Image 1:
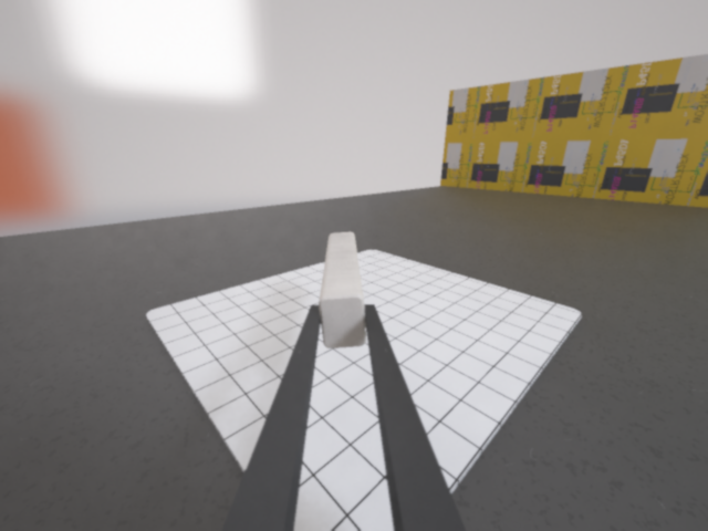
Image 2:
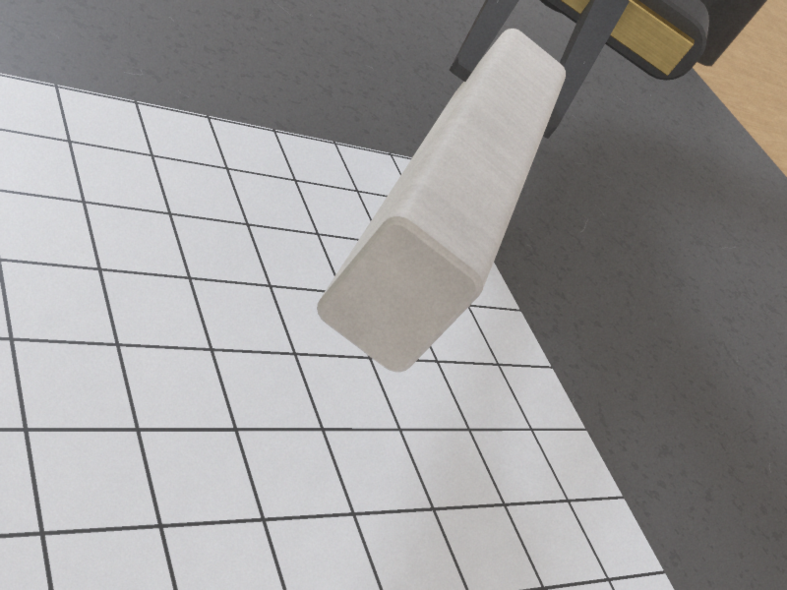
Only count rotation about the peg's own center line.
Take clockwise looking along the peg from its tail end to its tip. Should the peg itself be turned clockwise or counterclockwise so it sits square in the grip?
clockwise
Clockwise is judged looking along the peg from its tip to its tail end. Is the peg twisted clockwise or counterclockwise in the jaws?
clockwise
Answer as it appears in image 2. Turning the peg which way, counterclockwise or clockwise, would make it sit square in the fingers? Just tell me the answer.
counterclockwise
